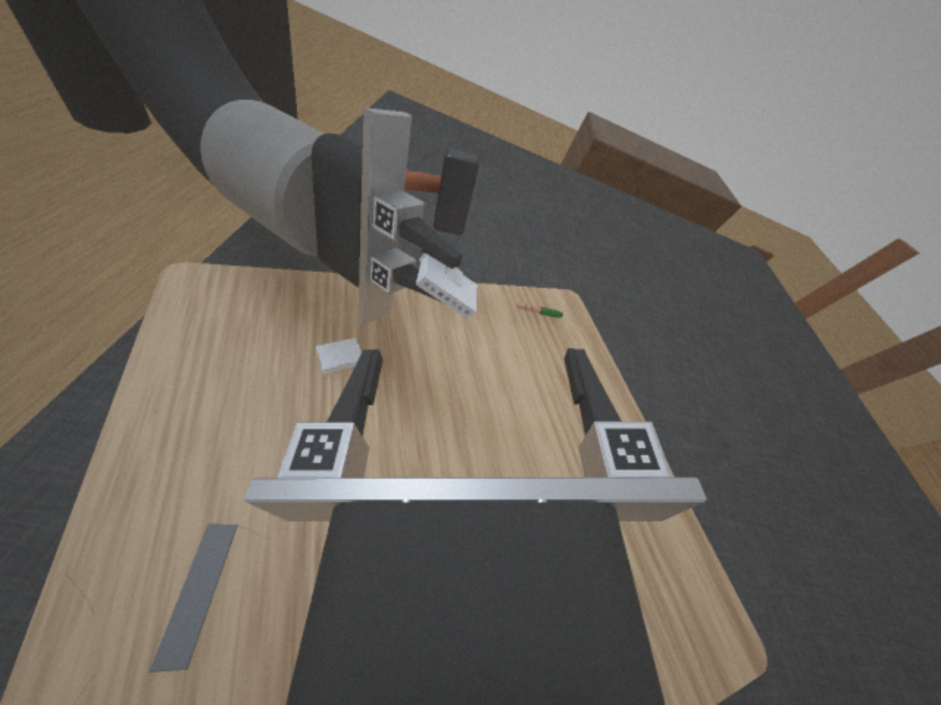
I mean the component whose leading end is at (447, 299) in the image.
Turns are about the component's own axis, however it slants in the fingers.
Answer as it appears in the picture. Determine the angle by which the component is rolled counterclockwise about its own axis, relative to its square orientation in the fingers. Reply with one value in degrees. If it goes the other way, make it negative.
-26
